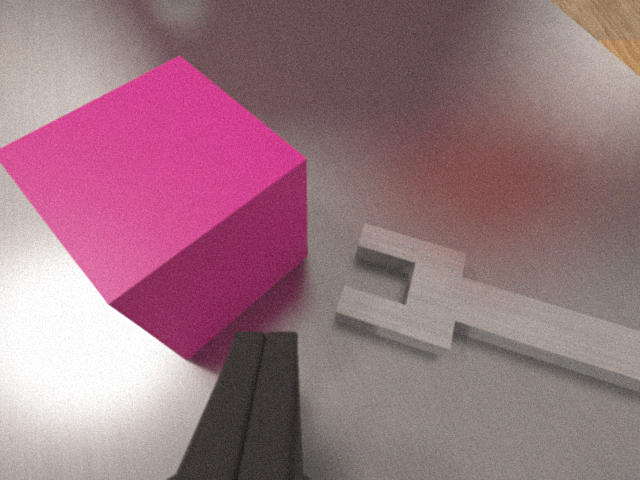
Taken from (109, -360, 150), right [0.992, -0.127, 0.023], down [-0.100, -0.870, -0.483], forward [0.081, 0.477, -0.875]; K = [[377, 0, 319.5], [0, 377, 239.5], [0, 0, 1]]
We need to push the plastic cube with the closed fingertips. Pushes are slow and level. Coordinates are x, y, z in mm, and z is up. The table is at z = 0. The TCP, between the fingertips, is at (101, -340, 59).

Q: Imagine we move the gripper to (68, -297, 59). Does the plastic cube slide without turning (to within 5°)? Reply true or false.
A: false
